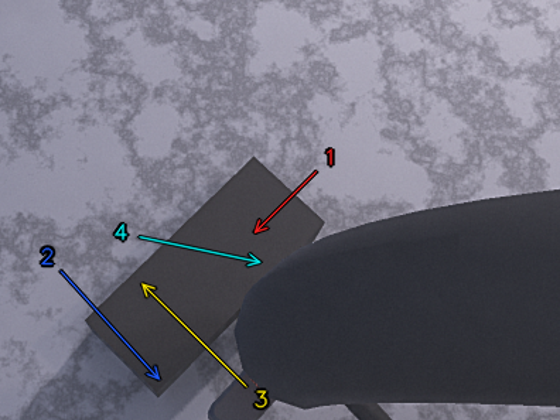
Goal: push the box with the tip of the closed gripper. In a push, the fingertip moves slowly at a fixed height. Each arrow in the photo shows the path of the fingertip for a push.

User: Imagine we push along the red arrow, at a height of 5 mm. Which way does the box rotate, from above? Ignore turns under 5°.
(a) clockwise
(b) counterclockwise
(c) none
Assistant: c
